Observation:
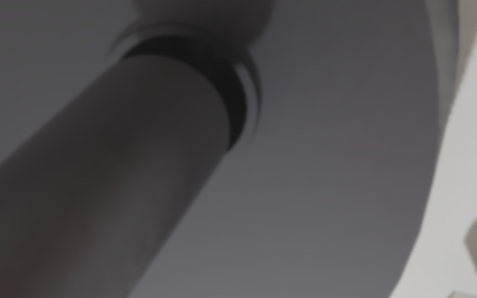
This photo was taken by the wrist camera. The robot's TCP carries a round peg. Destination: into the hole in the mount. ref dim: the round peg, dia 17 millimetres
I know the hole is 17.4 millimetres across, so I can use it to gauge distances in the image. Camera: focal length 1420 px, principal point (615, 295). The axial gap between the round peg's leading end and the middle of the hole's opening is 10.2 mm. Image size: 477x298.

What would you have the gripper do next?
It's lined up and straight, so slide it straight in.
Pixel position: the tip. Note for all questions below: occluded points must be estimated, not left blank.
(157, 124)
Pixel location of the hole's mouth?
(178, 102)
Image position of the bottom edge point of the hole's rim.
(186, 167)
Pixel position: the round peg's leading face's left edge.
(86, 125)
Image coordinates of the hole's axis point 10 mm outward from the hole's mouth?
(158, 125)
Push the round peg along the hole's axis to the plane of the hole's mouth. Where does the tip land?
(178, 101)
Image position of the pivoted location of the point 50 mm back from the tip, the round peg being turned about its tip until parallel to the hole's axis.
(12, 291)
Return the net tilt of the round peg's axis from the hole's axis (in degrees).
0 degrees
